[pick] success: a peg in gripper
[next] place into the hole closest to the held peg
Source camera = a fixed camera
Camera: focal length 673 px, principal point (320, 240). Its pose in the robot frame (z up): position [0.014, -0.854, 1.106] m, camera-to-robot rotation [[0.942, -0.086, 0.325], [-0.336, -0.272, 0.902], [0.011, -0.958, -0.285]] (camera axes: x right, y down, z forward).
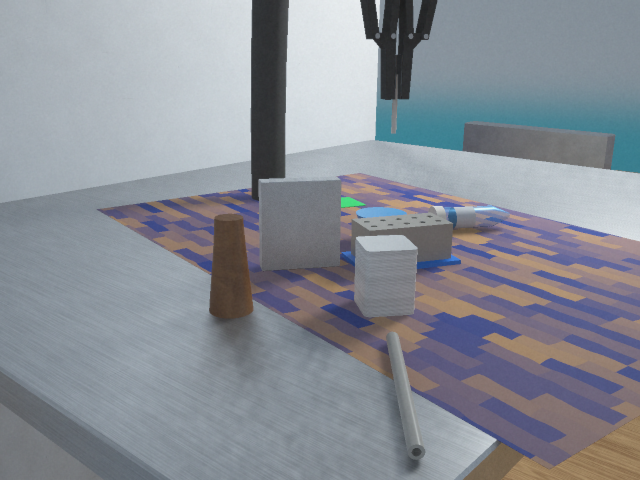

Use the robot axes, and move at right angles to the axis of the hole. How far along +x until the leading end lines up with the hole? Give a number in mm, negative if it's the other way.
-0.6

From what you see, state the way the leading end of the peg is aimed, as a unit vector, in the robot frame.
[0.00, 0.00, -1.00]

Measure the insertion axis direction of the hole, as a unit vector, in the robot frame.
[0.00, 0.00, -1.00]

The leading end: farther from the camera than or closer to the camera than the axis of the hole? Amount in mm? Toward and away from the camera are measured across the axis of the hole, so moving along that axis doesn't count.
Unclear from this view: somewhere between 11.0 mm closer and 5.0 mm farther. A closer look or another angle would help.

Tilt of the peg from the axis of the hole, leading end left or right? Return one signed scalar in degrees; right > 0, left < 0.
0

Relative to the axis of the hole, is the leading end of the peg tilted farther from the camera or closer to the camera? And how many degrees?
Unclear from this view: somewhere between 21 degrees closer and 9 degrees farther. I'd look again from closer, or from another side.

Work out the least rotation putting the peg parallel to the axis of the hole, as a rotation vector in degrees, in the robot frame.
[0, 0, 0]
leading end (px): (393, 133)
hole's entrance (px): (390, 224)
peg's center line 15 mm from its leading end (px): (394, 116)
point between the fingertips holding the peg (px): (394, 99)
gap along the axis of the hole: 85.9 mm
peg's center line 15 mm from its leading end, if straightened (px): (394, 116)
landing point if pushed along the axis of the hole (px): (389, 224)
